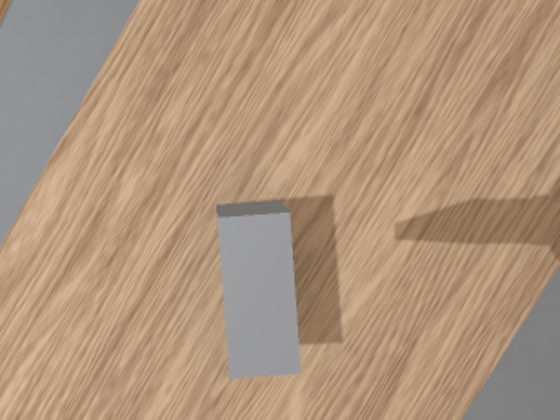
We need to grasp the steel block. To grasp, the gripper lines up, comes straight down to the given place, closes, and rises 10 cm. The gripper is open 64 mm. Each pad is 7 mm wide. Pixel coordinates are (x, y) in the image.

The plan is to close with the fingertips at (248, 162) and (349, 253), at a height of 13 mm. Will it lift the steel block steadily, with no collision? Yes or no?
No
